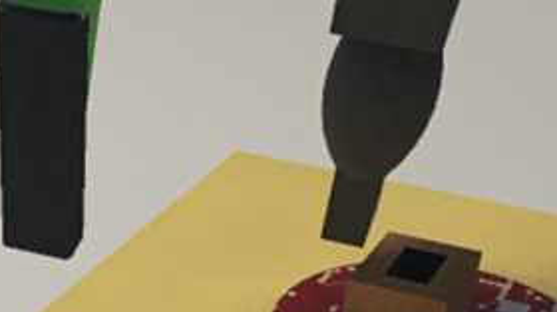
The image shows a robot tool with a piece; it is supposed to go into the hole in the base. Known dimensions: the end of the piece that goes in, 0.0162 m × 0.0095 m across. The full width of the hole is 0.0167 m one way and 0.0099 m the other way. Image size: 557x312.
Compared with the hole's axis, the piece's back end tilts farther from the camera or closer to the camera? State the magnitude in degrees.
closer, 7°
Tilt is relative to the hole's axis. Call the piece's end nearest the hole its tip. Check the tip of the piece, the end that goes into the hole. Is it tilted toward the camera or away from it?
Away from it
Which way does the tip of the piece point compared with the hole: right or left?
Left
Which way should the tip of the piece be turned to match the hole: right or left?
Right
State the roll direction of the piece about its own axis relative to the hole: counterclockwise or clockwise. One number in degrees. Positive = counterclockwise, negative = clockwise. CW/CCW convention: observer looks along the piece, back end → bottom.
10
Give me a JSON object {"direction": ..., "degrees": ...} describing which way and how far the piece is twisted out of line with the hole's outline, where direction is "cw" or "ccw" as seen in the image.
{"direction": "ccw", "degrees": 10}
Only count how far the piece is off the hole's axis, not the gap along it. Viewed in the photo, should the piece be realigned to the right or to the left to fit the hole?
Right
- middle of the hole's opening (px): [416, 265]
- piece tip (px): [348, 225]
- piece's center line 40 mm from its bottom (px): [390, 51]
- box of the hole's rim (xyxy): [382, 246, 449, 285]
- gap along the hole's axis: 9 mm
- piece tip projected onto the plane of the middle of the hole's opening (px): [342, 264]
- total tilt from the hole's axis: 8°
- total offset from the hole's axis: 16 mm
